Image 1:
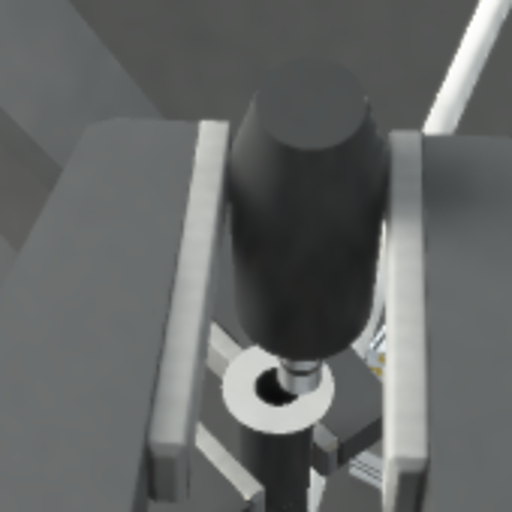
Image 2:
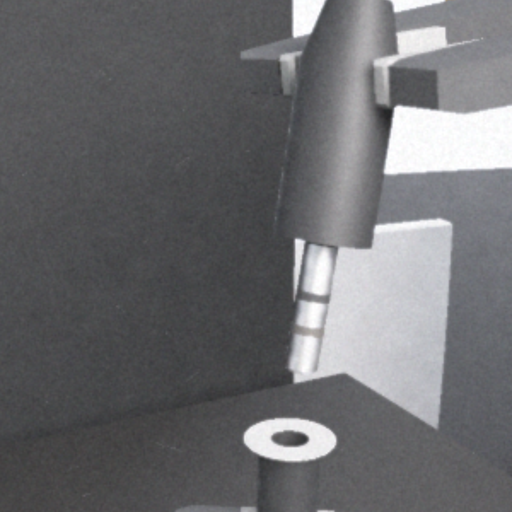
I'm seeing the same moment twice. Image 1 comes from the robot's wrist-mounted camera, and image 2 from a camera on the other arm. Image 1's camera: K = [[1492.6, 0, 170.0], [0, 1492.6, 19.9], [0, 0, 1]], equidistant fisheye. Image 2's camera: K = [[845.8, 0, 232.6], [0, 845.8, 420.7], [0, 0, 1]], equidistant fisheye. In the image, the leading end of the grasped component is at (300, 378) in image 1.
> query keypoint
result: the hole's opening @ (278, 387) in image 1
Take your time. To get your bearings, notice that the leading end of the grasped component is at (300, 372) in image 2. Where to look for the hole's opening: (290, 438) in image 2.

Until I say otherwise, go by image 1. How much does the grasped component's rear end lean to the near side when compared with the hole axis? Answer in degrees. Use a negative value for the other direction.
11
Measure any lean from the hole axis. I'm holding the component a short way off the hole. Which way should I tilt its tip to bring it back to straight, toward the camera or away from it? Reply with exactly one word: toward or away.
toward
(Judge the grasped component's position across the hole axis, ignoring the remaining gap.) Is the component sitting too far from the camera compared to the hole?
No
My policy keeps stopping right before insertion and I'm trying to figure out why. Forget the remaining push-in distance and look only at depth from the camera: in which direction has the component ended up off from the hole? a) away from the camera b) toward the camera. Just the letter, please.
b
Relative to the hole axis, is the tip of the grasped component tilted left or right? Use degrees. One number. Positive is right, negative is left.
0
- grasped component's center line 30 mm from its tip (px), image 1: (308, 182)
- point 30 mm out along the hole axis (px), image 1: (285, 142)
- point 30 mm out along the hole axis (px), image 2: (299, 144)
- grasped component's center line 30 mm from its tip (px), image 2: (347, 83)
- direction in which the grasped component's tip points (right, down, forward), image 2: [-0.14, 0.94, 0.32]
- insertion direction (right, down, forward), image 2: [-0.01, 0.90, 0.43]
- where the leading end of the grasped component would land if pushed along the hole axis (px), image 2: (297, 424)
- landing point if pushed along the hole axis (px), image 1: (298, 419)
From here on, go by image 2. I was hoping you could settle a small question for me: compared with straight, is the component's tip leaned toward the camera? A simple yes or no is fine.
Yes
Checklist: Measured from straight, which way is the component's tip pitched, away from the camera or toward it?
The tip is pitched 8° toward the camera.
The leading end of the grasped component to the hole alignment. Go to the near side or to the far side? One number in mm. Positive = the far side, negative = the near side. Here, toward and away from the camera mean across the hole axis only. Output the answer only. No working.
-4
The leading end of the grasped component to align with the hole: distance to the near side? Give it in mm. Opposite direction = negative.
4
